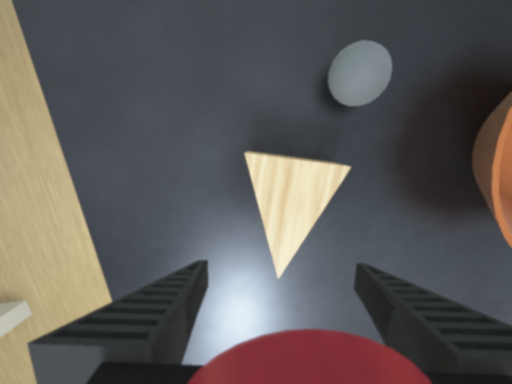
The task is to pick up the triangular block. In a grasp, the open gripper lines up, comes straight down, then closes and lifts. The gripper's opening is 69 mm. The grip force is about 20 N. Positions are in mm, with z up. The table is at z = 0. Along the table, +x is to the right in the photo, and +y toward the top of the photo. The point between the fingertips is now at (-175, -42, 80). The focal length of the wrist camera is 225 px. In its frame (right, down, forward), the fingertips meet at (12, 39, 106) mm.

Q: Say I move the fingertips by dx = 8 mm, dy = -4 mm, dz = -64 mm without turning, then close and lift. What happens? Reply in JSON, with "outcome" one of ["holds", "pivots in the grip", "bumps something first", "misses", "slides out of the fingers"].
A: {"outcome": "holds"}

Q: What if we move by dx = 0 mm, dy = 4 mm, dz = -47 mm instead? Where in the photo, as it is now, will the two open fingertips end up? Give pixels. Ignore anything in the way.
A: (224, 228) and (326, 230)

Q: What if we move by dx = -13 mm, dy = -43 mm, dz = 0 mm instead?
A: (186, 348) and (321, 352)

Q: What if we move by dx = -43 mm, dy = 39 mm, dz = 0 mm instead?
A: (109, 193) and (264, 195)

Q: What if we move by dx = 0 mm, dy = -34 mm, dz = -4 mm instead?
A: (212, 328) and (345, 331)

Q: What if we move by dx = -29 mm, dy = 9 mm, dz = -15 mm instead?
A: (160, 241) and (290, 244)

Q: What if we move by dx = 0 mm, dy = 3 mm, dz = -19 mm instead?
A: (216, 249) and (342, 251)
